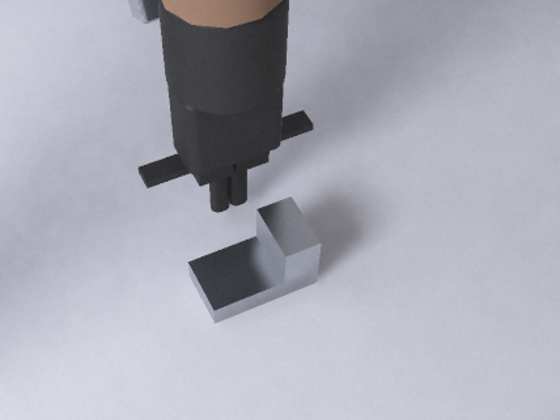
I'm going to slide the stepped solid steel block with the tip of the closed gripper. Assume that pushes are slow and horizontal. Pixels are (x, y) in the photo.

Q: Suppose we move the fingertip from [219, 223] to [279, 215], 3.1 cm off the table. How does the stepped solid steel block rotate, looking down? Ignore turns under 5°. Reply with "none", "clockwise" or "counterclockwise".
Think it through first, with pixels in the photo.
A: In the photo, it goes mostly right.
The center of mass is at [266, 260]. Projected to the push's height, it's at [266, 246].
The push's line passes above the center of mass.
Pushing right, above the center of mass, turns it clockwise.
Answer: clockwise
